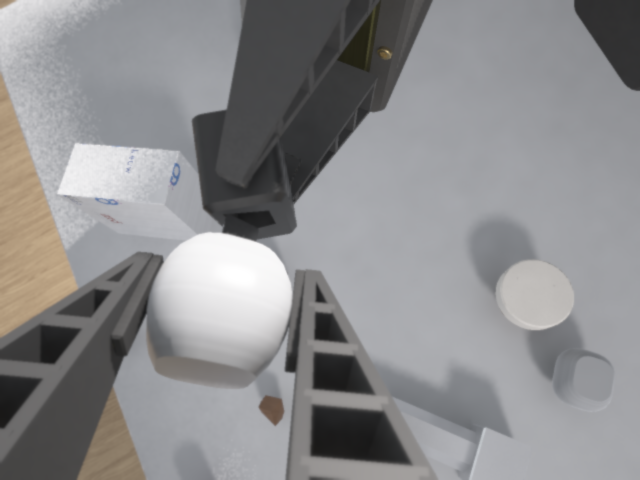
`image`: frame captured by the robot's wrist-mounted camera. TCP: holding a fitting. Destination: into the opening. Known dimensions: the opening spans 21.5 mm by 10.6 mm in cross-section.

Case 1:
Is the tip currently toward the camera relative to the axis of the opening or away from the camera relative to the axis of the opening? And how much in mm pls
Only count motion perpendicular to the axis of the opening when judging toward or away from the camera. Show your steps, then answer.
Tip at [237, 235], opening at [252, 220]
Gap along the axis ≈ 3.5 mm
Pushed straight in, it lands at [235, 221]
Its miss has a component of 1.3 px toward the camera
Scale that way ≈ 1.0 px/mm
Offset = 1.3 / 1.0 = 1.3 mm
=> 1.3 mm toward
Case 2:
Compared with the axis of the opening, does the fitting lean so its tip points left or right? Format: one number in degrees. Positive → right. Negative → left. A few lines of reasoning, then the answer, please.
Tip at [237, 235]
30 mm back along its center line: [209, 351]
If it were straight, that would be at [254, 355]
The difference has a component of 40.9 px left
At about 4.45 px/mm, that's 40.9 / 4.45 = 9.2 mm
Its rear end leans asin(9.2 / 30) = 18° that way, so its tip points right
=> 18
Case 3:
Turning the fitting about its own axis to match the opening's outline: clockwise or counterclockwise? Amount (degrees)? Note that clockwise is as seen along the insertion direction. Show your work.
Across its tip, its midline runs from [221, 231] to [252, 239]
Matched to the opening, that would run from [222, 234] to [253, 236]
So it's rolled about 22° clockwise
=> 22° counterclockwise
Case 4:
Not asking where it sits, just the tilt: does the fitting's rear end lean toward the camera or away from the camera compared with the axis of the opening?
toward
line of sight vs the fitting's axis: 60°
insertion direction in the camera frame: [-0.17, -0.97, 0.19]
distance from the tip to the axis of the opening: 4.5 mm
